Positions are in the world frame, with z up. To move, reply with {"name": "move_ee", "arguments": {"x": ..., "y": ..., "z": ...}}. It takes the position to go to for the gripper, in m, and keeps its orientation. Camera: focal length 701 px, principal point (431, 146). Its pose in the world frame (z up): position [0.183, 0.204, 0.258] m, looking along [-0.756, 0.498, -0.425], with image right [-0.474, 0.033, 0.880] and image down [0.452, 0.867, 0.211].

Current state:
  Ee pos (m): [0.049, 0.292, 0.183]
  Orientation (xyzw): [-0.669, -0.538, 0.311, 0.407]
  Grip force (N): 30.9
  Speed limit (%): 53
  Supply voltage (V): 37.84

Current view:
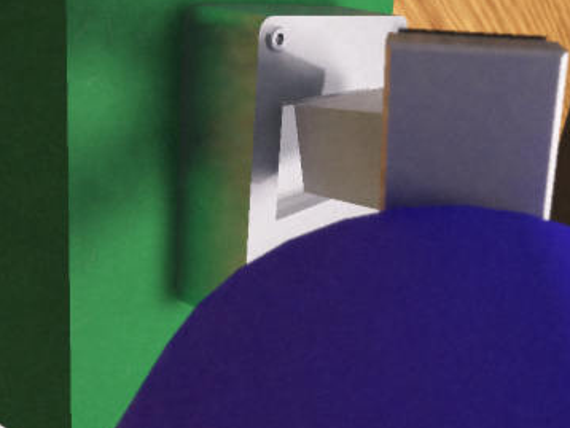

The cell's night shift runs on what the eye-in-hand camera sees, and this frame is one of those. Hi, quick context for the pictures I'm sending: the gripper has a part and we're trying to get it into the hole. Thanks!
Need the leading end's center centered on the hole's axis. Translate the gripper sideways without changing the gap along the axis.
{"name": "move_ee", "arguments": {"x": 0.047, "y": 0.299, "z": 0.183}}
